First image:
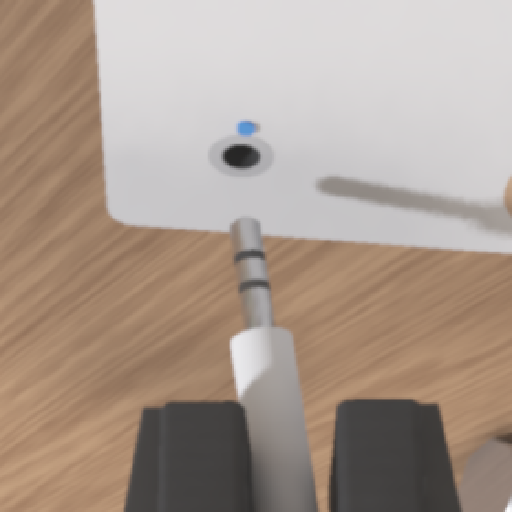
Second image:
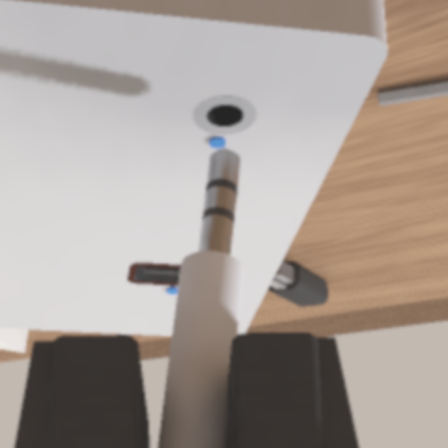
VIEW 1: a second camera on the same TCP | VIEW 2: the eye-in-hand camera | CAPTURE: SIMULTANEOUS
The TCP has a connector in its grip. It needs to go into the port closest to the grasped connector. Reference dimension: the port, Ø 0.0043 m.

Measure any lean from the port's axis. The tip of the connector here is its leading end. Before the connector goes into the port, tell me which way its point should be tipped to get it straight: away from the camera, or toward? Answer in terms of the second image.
Toward

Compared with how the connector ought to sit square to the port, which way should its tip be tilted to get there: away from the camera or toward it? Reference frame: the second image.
Toward it
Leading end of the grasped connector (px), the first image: [244, 222]
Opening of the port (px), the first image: [241, 156]
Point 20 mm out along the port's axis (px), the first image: [241, 321]
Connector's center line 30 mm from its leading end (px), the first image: [282, 482]
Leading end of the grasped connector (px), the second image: [225, 155]
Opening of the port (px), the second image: [225, 115]
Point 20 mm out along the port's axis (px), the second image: [229, 276]
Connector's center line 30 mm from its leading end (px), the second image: [196, 408]
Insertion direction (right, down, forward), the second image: [-0.02, -0.97, 0.25]
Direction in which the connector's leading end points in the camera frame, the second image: [0.10, -0.95, 0.31]
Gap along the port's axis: 6.7 mm
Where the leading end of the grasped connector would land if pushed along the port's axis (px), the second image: [224, 102]
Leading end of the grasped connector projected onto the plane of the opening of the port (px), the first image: [244, 170]
